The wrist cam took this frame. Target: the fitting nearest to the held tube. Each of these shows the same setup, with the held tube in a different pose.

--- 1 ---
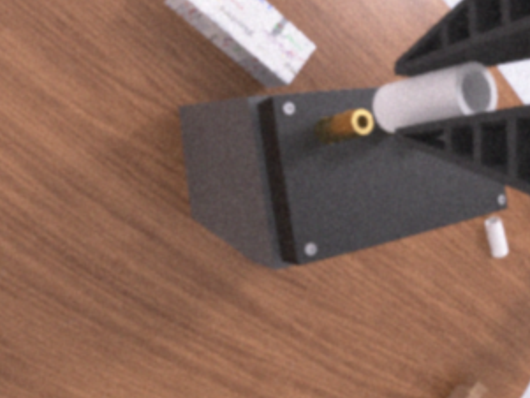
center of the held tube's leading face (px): (393, 108)
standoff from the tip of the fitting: 19.8 mm

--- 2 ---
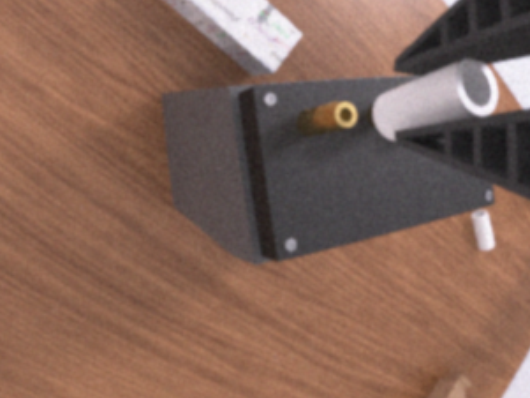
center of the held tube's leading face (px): (393, 116)
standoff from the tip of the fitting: 17.3 mm

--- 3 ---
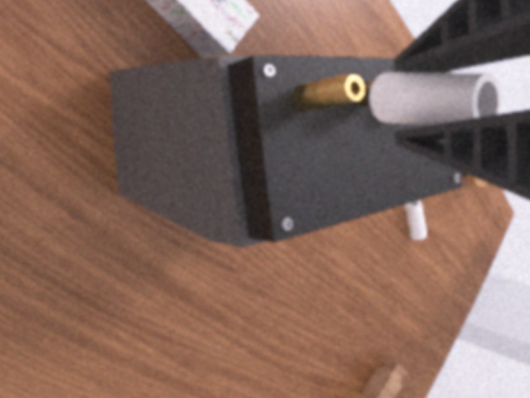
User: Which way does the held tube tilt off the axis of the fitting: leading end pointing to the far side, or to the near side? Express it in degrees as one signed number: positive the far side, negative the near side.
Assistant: 2.5
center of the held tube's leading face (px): (386, 97)
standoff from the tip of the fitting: 12.5 mm

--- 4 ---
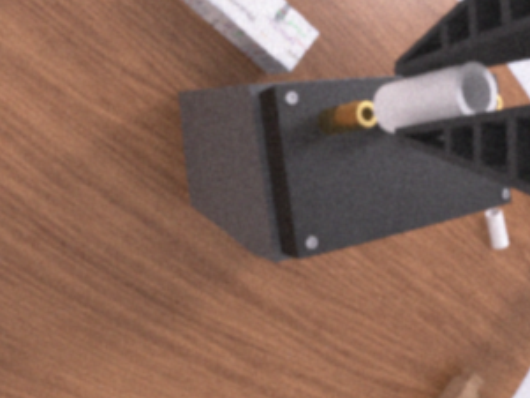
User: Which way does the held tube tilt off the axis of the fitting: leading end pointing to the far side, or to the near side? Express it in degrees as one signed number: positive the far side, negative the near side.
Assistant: 0.0
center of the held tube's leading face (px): (393, 108)
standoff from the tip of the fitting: 14.7 mm

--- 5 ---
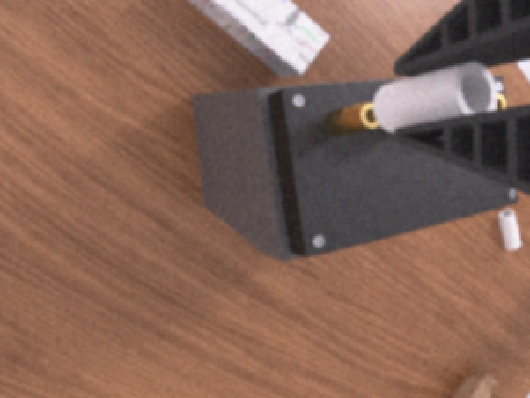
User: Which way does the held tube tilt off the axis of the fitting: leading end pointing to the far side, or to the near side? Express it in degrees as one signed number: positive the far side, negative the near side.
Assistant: -1.9
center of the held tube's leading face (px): (393, 108)
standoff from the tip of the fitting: 18.0 mm

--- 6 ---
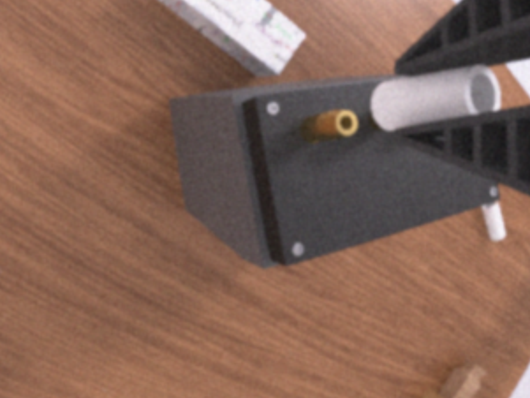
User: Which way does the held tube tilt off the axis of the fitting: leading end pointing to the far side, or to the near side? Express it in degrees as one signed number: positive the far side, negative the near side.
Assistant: -6.2
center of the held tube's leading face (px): (389, 106)
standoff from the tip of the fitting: 19.8 mm

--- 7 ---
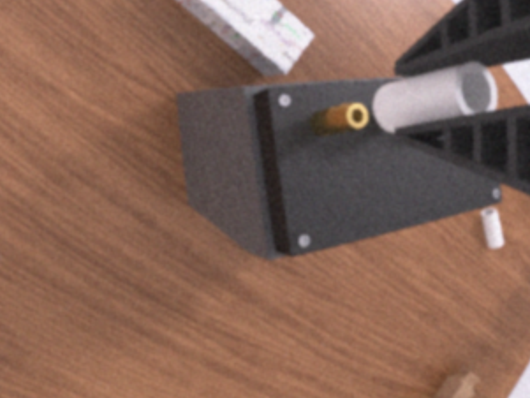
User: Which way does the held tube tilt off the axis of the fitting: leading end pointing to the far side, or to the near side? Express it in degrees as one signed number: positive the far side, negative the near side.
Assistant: 0.0
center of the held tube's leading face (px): (393, 108)
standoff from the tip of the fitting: 20.7 mm
